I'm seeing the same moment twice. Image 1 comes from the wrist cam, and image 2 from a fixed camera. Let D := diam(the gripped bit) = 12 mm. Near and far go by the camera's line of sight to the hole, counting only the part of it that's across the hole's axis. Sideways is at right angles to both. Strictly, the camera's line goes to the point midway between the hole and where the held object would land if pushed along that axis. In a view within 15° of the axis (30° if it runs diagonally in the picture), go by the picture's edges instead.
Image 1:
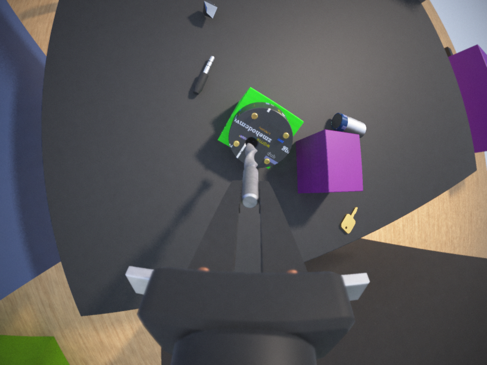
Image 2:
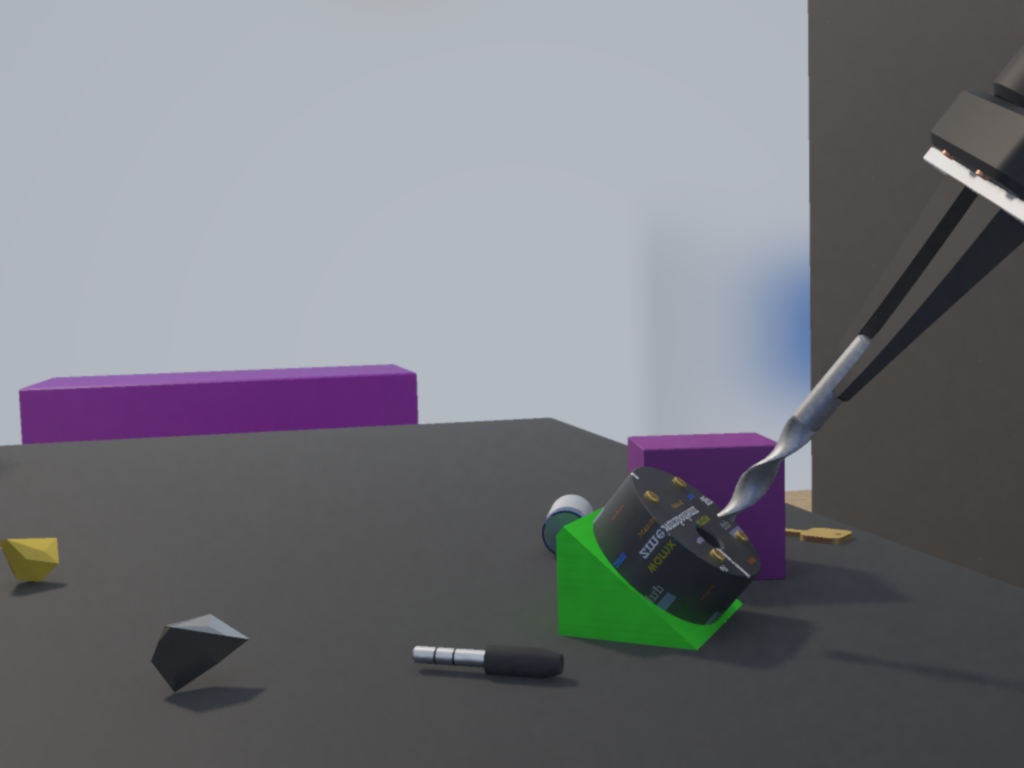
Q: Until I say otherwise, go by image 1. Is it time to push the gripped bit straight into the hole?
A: Yes. It's lined up and straight, so slide it straight in.
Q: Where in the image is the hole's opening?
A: (251,143)
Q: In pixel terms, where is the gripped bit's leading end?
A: (251,147)
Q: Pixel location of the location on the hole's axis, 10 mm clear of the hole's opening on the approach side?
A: (251,147)
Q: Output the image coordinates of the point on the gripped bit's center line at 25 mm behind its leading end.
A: (251,158)
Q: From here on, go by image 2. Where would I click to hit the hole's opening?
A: (709,536)
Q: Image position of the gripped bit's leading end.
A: (725,517)
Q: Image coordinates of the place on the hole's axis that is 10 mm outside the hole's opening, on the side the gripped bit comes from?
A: (724,519)
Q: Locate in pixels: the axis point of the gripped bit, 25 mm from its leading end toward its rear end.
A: (763,472)
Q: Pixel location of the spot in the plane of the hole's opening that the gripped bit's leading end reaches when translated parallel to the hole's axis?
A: (709,536)
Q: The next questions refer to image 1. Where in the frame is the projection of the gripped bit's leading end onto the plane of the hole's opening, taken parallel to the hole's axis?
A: (251,143)
